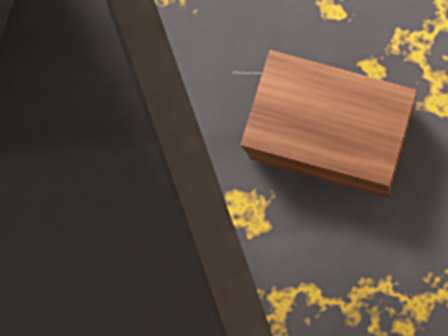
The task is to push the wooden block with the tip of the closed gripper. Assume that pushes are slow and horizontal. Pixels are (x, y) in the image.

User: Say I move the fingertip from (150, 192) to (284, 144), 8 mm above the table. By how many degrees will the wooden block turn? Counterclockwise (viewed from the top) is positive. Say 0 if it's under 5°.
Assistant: 0
